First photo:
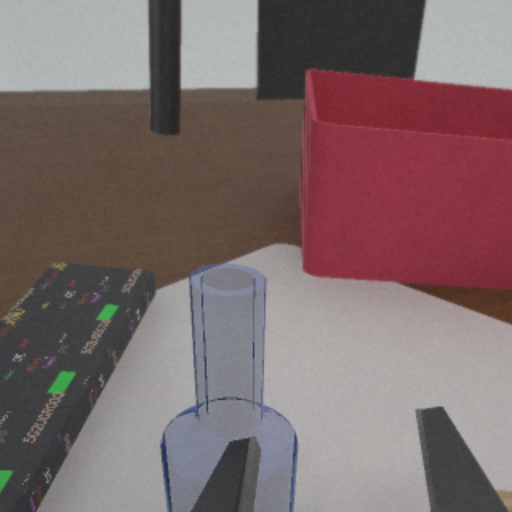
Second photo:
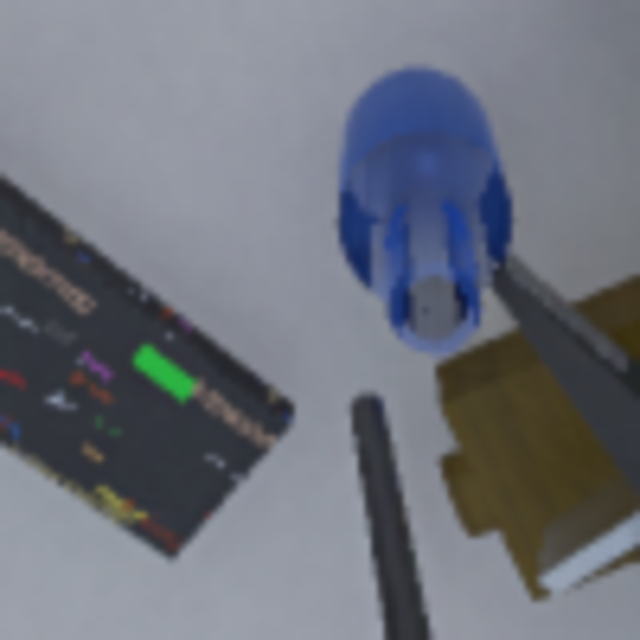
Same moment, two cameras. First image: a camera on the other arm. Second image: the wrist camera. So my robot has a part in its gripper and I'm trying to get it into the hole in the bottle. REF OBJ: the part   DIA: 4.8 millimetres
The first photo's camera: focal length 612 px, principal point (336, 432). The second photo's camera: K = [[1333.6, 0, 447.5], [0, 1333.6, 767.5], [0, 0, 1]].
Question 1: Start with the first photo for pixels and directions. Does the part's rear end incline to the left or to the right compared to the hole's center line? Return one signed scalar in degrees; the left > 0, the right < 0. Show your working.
Leading end at (165, 130)
10 mm back along its center line: (165, 63)
If it were straight, that would be at (160, 62)
The difference has a component of 4.8 px to the right
At about 6.6 px/mm, that's 4.8 / 6.6 = 0.7 mm
Its rear end leans asin(0.7 / 10) = 4° that way, so its leading end points to the left
So: -4
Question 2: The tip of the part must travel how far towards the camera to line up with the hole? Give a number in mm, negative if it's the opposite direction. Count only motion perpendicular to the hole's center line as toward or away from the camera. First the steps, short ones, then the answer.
The first photo: leading end at (165, 130), hole at (228, 278)
The second photo: leading end at (367, 409), hole at (434, 309)
Let g be the gap along the axis, d the offset away from the first photo's camera, and s the offset to the right in the first photo
s ≈ -9.7 mm
In the first photo it looks 23.8 mm out along the axis: 0.91 g + 0.41 d + 0.02 s = 23.8
In the second photo it looks -10.9 mm across the axis (right is positive): -0.8 d + 0.6 s = -10.9
Solving: g = 23.5 mm, d = 6.4 mm
So: 6.4
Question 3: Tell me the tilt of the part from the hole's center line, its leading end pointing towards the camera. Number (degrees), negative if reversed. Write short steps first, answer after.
If it were straight, the part would be seen about 77° from end-on
It's seen about 75° from end-on
Its rear end leans 77 - 75 = 2° nearer to the camera, so its leading end points further from the camera
So: -2
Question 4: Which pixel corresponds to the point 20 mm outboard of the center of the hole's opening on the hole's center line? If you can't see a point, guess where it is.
(226, 166)
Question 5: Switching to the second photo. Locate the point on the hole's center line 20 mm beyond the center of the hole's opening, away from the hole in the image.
(440, 362)
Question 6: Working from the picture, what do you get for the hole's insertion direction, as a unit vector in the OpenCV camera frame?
[-0.05, -0.64, 0.77]
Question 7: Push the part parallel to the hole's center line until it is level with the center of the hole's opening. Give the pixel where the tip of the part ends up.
(367, 343)
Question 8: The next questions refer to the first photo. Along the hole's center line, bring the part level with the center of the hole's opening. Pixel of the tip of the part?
(174, 264)
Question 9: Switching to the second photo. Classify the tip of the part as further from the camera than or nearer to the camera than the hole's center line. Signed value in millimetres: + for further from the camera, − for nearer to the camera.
4.8
